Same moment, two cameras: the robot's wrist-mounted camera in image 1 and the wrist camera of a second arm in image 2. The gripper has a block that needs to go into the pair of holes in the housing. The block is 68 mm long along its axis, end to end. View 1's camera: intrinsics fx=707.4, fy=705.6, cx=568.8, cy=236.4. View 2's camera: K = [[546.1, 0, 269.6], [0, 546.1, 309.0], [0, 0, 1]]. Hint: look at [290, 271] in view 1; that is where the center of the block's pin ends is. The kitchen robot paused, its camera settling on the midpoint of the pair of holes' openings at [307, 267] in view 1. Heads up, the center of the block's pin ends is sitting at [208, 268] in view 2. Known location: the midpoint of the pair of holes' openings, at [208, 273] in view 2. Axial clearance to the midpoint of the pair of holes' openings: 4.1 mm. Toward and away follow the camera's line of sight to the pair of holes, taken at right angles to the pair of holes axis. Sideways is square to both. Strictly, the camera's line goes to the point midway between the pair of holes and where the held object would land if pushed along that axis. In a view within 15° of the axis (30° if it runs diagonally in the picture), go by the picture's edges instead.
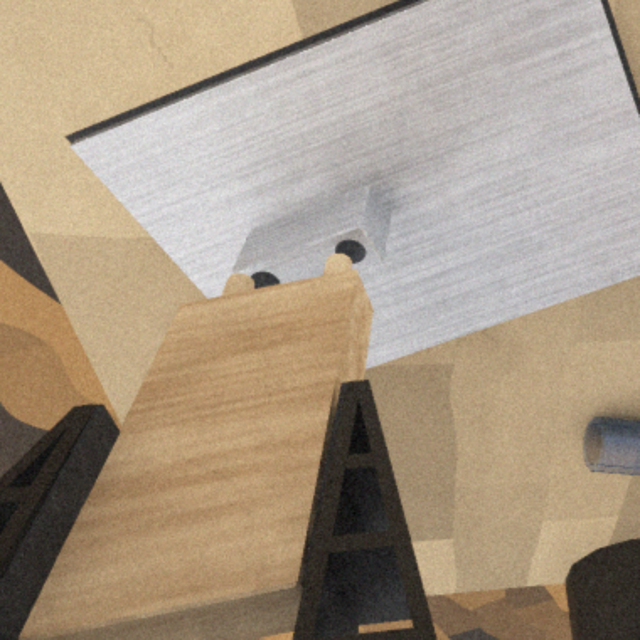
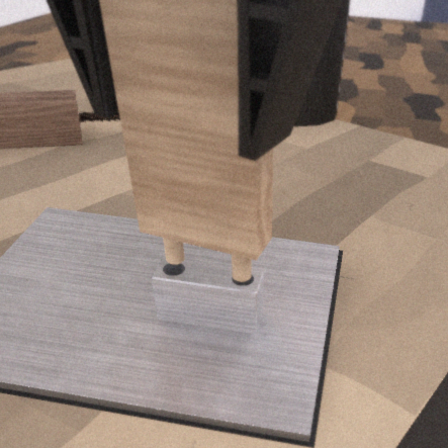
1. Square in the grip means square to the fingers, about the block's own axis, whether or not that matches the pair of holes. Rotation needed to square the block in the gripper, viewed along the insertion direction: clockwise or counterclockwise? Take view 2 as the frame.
Clockwise
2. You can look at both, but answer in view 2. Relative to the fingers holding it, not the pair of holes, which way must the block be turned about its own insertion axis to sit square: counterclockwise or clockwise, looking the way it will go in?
Clockwise
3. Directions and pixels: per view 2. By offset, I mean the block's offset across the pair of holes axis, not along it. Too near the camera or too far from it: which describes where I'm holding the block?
Too near the camera.
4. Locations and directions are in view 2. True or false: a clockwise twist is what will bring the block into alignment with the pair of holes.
False
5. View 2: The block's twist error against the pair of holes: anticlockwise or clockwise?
The twist error is clockwise.
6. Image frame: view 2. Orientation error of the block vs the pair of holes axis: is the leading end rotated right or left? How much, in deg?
right, 1.2°
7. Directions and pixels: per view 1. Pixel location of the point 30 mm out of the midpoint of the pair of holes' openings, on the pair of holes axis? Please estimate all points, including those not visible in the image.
[272, 377]
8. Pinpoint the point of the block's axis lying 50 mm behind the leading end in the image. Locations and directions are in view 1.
[221, 495]
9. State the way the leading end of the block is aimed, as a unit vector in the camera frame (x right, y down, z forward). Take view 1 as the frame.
[-0.13, -0.57, 0.81]
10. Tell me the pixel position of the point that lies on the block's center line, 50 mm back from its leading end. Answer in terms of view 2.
[192, 70]
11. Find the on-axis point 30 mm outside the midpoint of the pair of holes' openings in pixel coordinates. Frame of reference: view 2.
[202, 172]
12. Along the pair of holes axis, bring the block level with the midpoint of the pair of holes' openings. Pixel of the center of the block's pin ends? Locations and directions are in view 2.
[208, 280]
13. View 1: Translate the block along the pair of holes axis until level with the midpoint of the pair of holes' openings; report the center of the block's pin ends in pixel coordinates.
[295, 258]
